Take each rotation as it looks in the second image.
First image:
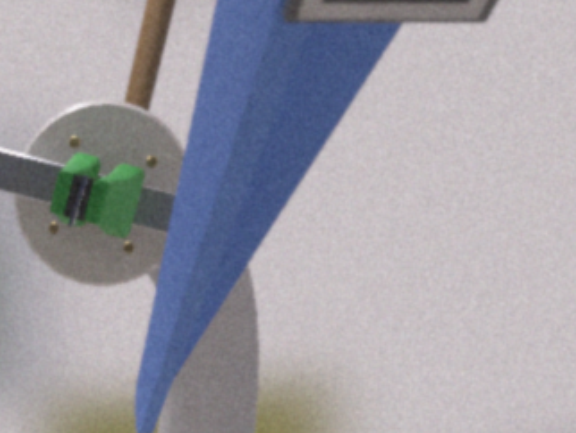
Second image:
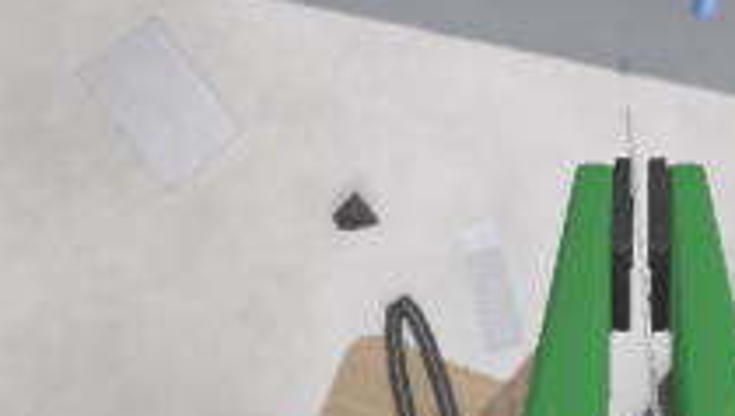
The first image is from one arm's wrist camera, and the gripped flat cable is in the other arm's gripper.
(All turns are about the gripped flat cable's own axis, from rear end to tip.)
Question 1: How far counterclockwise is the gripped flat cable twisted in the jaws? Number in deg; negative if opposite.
4.3
